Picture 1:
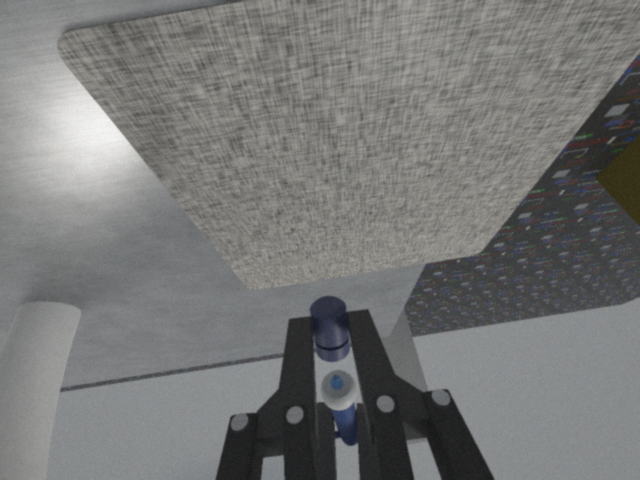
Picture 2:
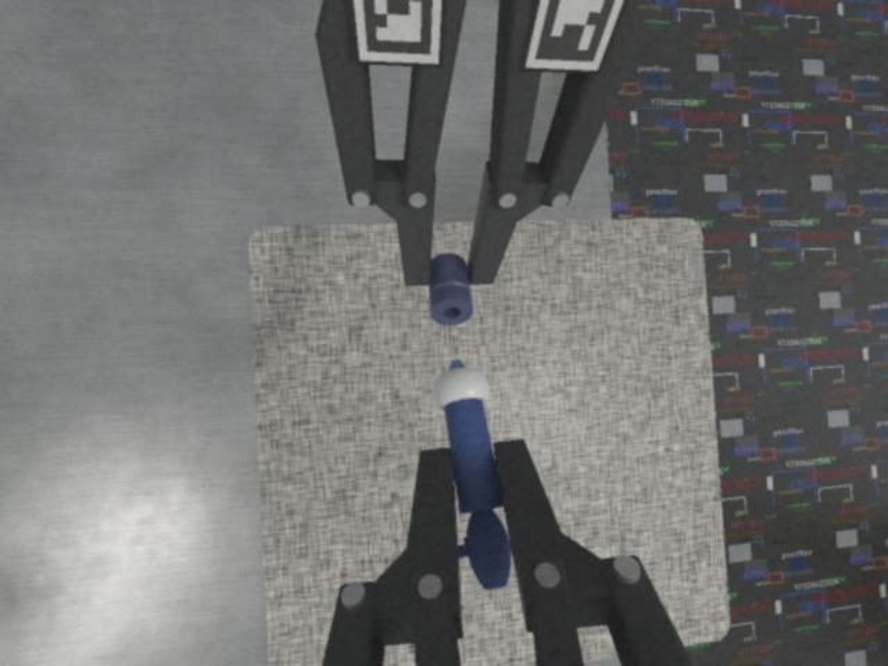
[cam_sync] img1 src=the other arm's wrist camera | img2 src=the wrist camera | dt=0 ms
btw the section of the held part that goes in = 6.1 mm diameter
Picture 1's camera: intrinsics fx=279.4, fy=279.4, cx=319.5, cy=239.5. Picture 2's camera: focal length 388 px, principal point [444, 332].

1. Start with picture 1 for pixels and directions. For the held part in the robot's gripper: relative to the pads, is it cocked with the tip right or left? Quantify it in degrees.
3° left
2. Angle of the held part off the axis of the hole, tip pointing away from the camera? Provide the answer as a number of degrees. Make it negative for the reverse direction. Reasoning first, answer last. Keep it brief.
Tip at [335, 377]
50 mm back along its center line: [348, 429]
If it were straight, that would be at [343, 443]
The difference has a component of 12.8 px farther from the camera
At about 1.89 px/mm, that's 12.8 / 1.89 = 6.8 mm
Its back end leans asin(6.8 / 50) = 8° that way, so its tip points closer to the camera
Answer: -8
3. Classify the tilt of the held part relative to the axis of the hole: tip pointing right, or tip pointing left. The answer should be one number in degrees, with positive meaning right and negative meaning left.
-4
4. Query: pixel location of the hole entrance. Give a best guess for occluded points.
[332, 348]
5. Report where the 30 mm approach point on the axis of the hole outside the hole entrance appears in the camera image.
[338, 395]
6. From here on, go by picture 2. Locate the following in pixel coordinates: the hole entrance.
[452, 312]
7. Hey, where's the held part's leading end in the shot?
[455, 361]
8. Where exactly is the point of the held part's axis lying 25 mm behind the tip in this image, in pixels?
[469, 438]
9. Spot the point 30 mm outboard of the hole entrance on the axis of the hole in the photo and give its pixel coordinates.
[460, 389]
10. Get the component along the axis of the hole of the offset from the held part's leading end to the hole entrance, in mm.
19.1
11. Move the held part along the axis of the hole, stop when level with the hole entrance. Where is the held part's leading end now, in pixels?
[450, 315]
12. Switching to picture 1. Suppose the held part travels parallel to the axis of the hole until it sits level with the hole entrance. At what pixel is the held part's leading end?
[331, 346]
